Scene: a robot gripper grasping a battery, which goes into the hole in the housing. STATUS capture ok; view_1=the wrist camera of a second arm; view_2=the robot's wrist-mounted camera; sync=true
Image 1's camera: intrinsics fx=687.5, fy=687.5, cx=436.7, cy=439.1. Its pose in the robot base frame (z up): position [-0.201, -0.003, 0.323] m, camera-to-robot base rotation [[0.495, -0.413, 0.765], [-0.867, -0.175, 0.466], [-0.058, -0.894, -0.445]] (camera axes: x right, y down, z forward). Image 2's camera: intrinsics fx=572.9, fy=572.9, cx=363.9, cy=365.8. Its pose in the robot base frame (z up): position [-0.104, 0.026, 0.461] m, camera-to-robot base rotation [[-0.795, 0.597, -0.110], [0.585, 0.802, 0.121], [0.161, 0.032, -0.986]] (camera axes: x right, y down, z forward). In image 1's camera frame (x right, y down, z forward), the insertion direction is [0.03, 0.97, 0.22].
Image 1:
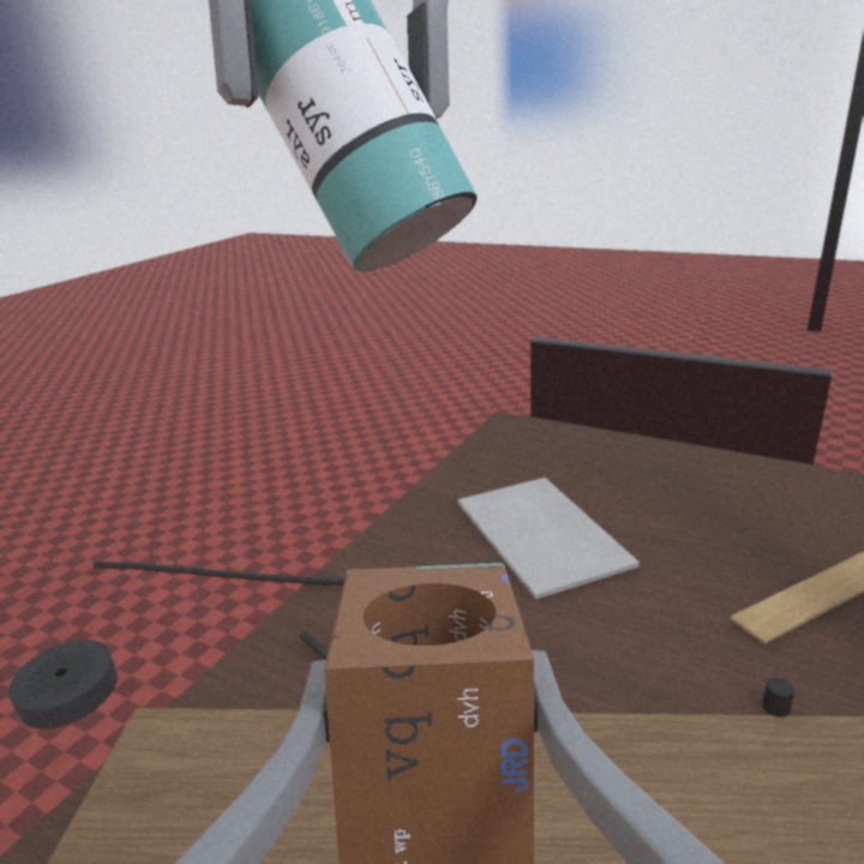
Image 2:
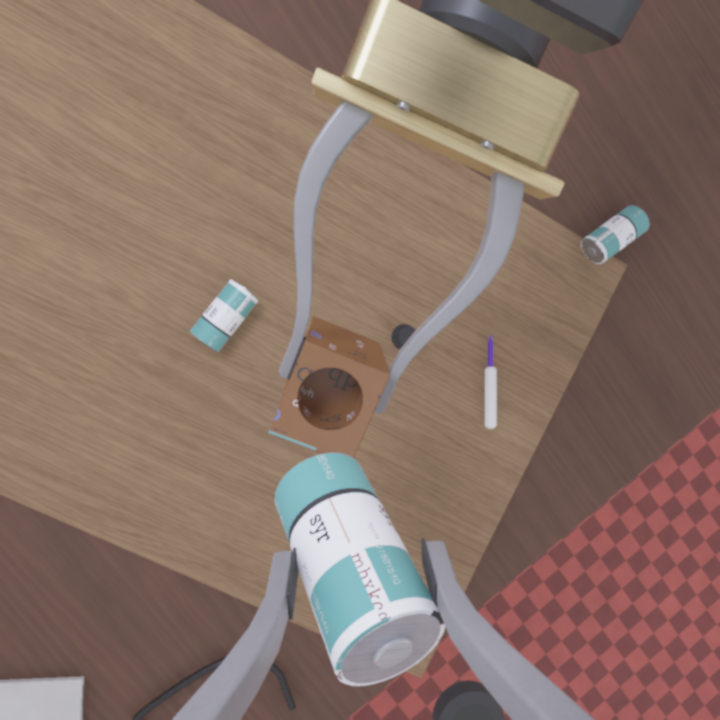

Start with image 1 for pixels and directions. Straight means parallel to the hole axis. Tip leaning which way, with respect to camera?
Toward the camera.

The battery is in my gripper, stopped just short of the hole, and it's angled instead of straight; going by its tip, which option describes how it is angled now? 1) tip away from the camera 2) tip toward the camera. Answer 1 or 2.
2

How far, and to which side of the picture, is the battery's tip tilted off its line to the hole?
27° to the right

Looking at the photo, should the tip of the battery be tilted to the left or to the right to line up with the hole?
To the left.

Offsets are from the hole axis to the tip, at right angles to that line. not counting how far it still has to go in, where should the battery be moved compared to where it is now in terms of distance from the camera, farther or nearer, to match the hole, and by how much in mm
nearer, 4.2 mm

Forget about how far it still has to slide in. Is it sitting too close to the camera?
No
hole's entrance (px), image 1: (429, 611)
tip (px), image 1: (416, 235)
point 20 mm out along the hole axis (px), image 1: (426, 516)
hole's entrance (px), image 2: (330, 399)
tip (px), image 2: (319, 487)
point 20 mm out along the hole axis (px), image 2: (329, 415)
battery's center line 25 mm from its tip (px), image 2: (351, 558)
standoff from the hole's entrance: 72.7 mm
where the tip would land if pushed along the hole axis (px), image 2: (325, 408)
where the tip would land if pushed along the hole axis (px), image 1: (430, 602)

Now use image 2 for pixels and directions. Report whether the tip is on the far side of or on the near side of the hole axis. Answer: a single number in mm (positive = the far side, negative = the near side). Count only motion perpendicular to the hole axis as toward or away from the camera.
3.9

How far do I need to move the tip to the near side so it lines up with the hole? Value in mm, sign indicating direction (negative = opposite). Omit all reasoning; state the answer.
3.9

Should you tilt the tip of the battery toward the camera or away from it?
away

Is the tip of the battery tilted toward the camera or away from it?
toward
